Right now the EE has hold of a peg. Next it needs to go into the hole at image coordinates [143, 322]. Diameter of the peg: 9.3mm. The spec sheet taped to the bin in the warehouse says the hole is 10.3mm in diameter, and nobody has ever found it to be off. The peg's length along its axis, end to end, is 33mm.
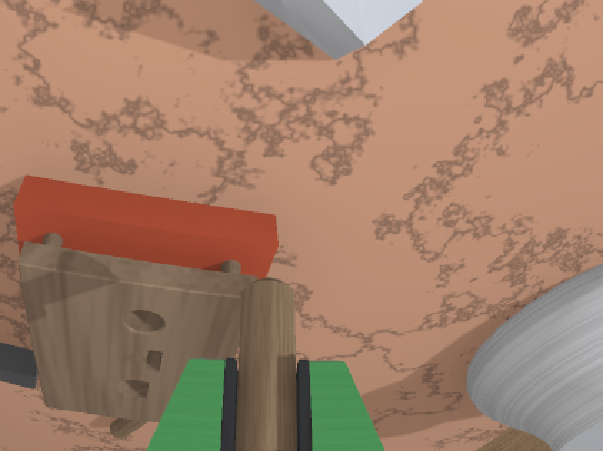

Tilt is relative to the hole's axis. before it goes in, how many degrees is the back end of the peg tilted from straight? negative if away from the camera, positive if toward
-5°

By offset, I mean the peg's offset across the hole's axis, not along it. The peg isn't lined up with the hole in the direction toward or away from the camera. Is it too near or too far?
Too near

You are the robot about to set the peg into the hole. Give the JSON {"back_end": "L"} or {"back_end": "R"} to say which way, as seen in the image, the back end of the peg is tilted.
{"back_end": "L"}

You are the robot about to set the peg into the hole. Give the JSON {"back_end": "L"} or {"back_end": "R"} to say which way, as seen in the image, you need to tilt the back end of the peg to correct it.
{"back_end": "R"}

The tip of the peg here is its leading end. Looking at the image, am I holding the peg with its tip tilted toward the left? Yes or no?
No

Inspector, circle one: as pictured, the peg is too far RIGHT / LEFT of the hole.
Right

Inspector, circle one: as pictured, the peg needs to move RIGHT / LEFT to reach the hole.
Left

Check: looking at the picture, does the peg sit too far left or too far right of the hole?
Too far right
